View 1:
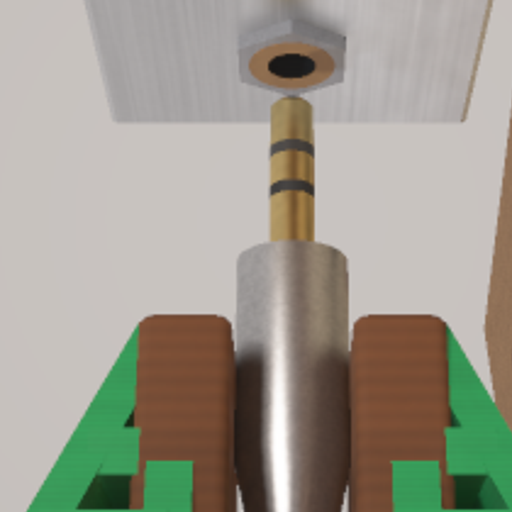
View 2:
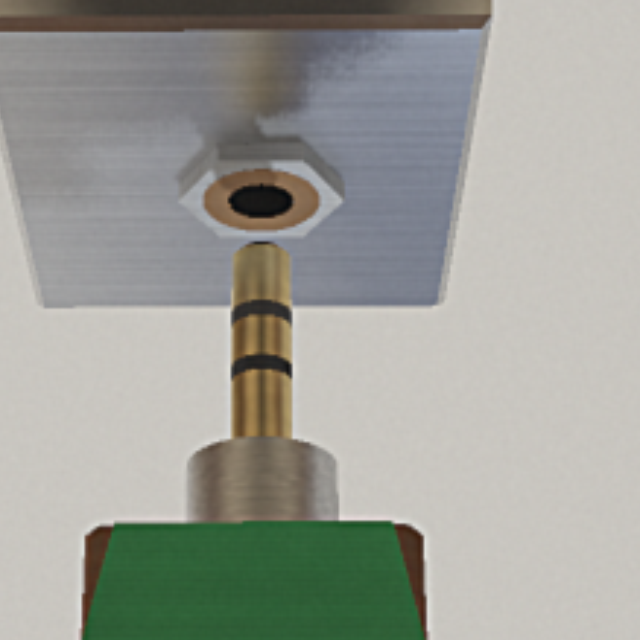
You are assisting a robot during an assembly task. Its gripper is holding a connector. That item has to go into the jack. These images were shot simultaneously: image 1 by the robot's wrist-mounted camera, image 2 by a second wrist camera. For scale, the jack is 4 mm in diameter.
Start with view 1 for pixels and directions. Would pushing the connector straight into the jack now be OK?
Yes. It's lined up and straight, so push it straight in.
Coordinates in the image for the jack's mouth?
[291, 66]
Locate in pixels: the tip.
[291, 103]
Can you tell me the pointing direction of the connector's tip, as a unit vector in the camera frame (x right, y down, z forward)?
[0.00, -0.90, 0.43]
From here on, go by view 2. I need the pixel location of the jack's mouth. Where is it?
[261, 200]
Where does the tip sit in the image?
[261, 251]
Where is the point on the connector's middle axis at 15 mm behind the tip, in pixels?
[261, 484]
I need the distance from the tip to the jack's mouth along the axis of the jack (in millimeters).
3.5 mm
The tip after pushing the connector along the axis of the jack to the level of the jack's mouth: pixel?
[261, 200]
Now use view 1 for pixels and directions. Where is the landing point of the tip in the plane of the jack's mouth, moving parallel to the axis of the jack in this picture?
[291, 66]
